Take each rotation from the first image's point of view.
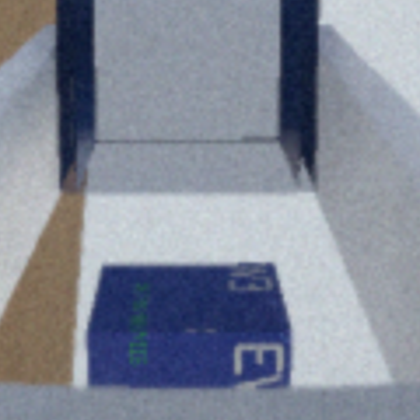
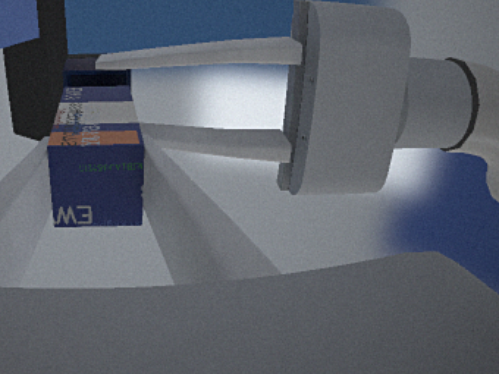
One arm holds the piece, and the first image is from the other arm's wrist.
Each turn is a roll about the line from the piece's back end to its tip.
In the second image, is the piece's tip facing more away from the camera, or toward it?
Away
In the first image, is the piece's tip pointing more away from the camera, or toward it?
Toward
